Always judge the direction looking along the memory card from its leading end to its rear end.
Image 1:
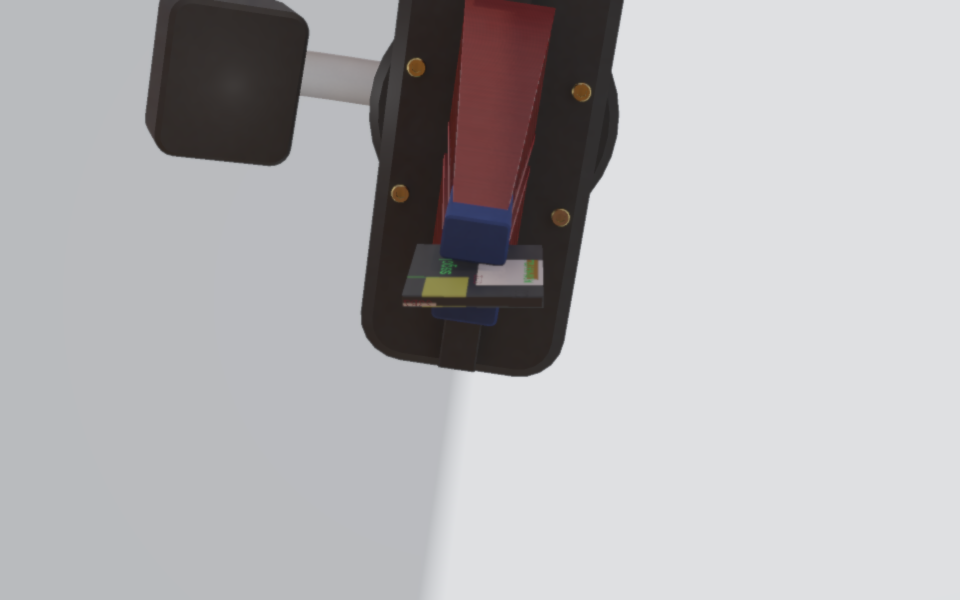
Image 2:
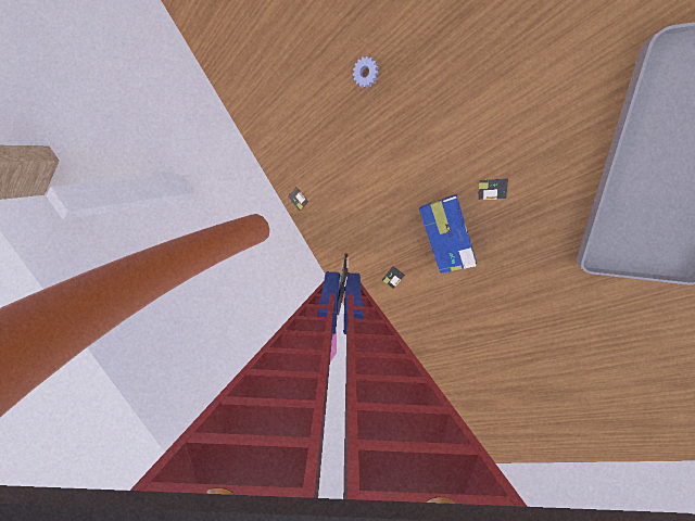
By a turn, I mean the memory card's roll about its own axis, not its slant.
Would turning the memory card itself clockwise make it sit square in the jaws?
yes

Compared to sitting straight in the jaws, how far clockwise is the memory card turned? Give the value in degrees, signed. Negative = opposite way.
-8

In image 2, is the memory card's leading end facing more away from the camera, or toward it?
away
